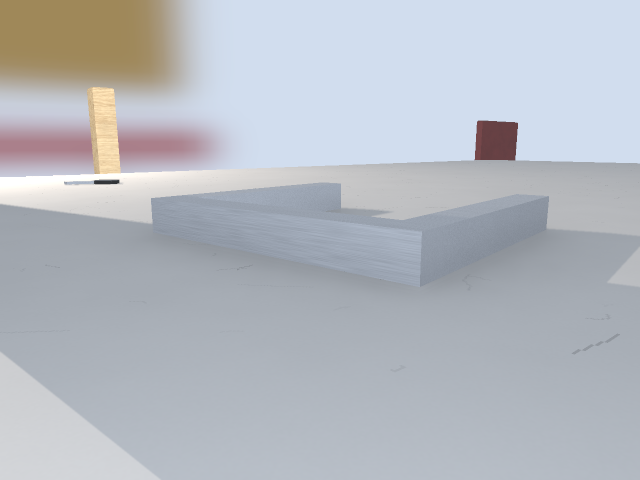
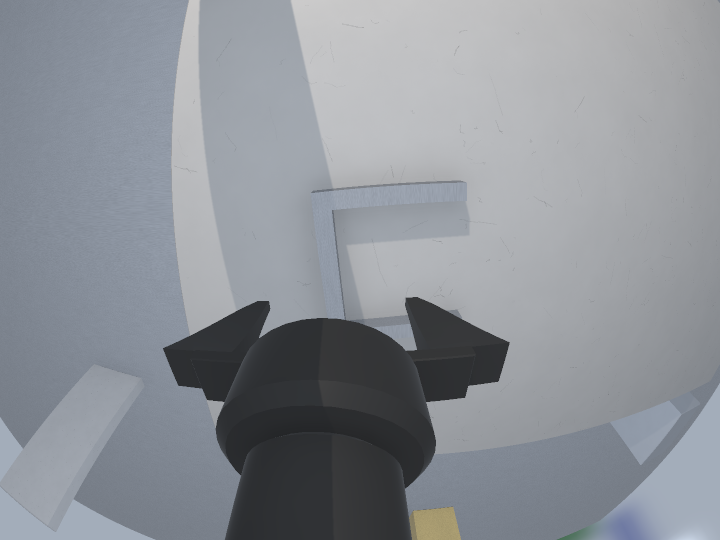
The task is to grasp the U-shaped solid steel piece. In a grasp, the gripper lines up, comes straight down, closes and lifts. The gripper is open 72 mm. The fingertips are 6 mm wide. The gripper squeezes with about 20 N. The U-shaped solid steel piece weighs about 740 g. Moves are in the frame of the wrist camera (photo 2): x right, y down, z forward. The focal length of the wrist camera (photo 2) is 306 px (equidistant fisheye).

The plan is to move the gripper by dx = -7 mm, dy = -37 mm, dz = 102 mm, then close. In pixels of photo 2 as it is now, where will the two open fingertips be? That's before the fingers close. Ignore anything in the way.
[295, 248] and [379, 245]

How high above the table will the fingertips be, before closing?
9 mm

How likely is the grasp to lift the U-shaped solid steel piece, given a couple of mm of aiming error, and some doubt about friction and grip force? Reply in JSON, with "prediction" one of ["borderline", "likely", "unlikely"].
{"prediction": "borderline"}

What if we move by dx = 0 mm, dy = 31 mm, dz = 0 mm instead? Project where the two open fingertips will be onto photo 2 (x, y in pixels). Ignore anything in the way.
[271, 360] and [404, 358]

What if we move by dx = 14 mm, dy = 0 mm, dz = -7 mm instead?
[291, 307] and [433, 302]

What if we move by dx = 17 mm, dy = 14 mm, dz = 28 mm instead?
[309, 323] and [425, 319]

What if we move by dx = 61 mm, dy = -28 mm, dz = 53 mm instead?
[378, 255] and [475, 253]

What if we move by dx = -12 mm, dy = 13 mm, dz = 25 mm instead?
[264, 321] and [380, 319]

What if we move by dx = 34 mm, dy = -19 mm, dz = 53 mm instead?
[339, 268] and [441, 266]

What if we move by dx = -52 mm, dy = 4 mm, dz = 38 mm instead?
[215, 301] and [316, 300]

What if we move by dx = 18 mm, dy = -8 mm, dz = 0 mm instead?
[301, 289] and [438, 285]
